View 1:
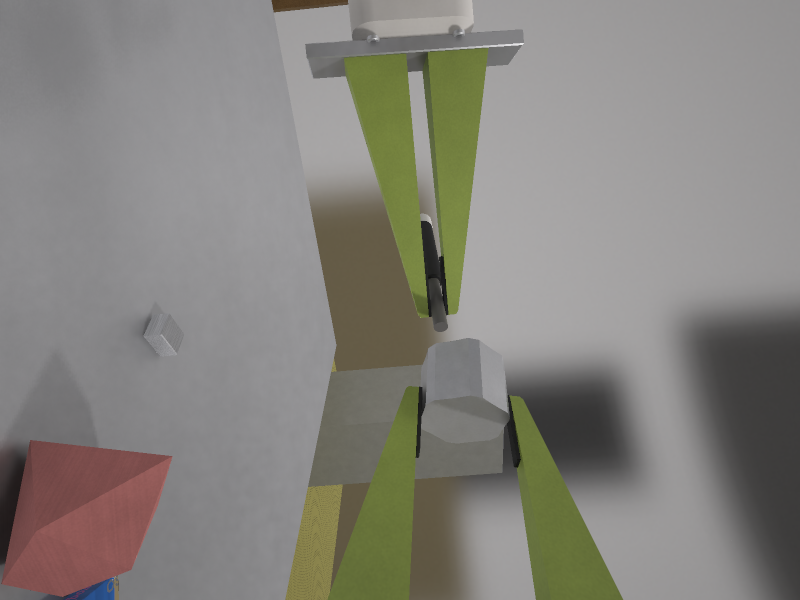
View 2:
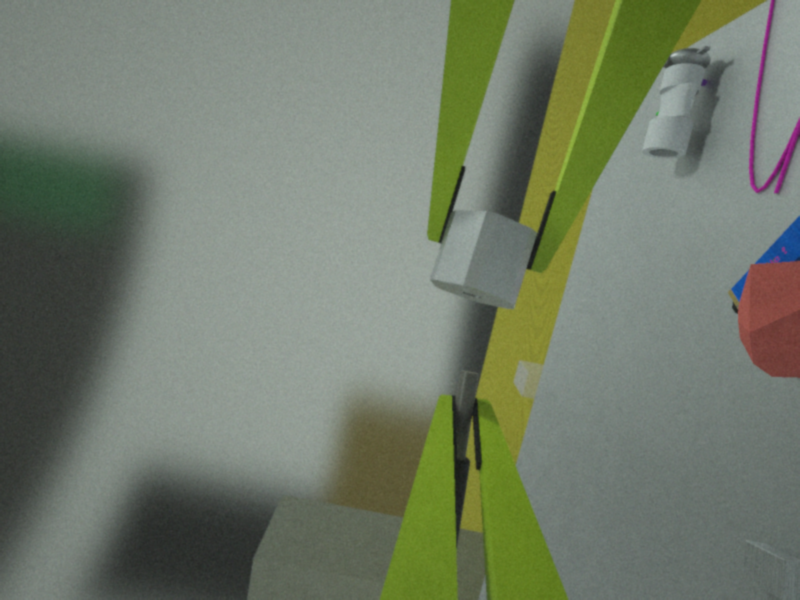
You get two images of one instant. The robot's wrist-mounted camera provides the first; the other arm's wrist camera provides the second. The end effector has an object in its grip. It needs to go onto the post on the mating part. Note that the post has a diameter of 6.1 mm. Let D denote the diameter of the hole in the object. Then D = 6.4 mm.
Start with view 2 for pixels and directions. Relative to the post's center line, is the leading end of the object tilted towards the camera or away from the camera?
towards
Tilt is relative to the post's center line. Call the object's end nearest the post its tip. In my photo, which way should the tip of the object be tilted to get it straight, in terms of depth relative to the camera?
Away from the camera
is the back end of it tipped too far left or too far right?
right
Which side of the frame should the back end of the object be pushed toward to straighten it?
Left
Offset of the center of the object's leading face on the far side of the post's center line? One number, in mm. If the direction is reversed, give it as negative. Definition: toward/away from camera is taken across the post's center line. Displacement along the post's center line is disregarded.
-7.1
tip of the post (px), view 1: (440, 327)
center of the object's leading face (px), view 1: (461, 364)
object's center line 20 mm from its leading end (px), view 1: (462, 412)
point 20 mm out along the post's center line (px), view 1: (447, 365)
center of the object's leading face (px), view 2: (472, 295)
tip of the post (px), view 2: (469, 372)
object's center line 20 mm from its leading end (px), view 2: (490, 237)
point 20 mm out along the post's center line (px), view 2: (479, 313)
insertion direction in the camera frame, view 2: [-0.17, 0.98, -0.07]
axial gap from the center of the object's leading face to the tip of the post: 25.1 mm
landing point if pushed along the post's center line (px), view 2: (459, 371)
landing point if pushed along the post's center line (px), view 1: (451, 315)
